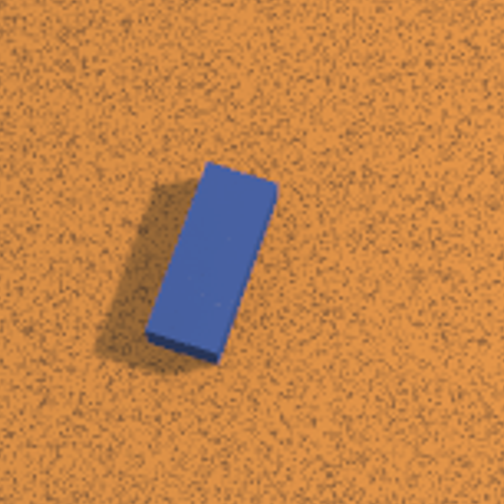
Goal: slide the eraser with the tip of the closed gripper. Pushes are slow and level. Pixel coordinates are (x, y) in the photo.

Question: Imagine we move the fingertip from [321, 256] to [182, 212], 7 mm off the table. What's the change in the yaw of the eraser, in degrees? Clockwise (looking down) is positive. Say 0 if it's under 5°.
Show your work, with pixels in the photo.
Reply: In the photo, it goes mostly left.
The center of mass is at [212, 263].
The push's line passes above the center of mass.
Pushing left, above the center of mass, turns it counterclockwise.
Answer: -53
